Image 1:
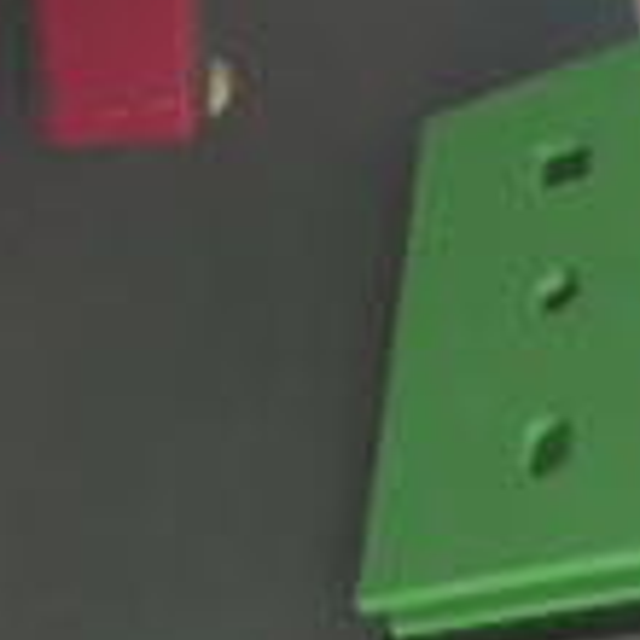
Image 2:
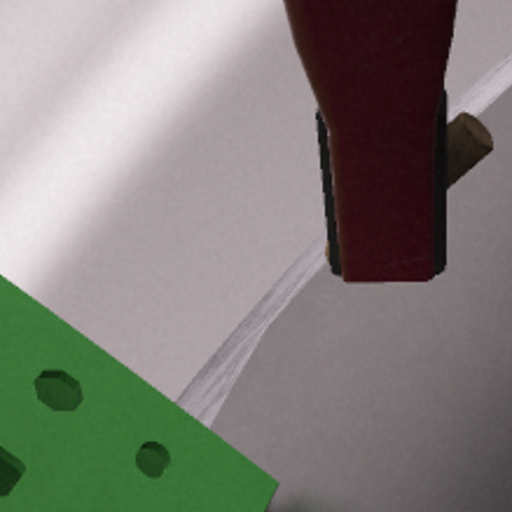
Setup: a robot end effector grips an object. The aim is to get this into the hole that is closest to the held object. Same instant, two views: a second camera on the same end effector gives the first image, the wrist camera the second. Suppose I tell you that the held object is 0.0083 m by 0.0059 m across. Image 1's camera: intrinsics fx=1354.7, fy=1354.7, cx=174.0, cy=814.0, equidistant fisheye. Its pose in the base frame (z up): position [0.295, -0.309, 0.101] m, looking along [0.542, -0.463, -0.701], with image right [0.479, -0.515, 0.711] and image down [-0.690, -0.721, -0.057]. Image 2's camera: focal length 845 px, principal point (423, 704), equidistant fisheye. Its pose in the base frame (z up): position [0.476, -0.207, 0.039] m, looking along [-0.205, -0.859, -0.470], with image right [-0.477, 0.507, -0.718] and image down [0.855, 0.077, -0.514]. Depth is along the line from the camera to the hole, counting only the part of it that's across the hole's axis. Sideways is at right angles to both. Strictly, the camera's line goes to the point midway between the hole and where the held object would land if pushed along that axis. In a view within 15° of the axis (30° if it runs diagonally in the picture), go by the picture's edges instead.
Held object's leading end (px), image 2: (340, 258)
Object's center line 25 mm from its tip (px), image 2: (457, 148)
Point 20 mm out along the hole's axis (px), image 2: (203, 400)
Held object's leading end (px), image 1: (206, 98)
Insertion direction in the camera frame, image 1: [0.68, 0.32, 0.66]
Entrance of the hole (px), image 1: (546, 444)

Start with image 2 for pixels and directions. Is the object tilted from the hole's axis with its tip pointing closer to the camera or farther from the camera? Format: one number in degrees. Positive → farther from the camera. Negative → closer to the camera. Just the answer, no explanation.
0
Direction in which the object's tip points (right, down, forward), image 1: [0.68, 0.31, 0.66]
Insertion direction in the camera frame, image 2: [-0.67, 0.33, 0.67]
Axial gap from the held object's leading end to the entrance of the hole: 0.0610 m

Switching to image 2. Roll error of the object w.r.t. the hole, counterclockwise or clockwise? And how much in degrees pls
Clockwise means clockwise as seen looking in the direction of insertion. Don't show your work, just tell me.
Counterclockwise, 15 degrees

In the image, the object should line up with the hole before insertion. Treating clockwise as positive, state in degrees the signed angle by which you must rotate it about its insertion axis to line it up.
+15°
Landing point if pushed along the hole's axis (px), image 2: (148, 467)
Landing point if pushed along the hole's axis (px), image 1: (546, 426)
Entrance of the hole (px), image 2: (153, 459)

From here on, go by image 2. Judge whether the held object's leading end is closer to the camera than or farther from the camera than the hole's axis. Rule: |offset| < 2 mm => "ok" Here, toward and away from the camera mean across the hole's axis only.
Closer
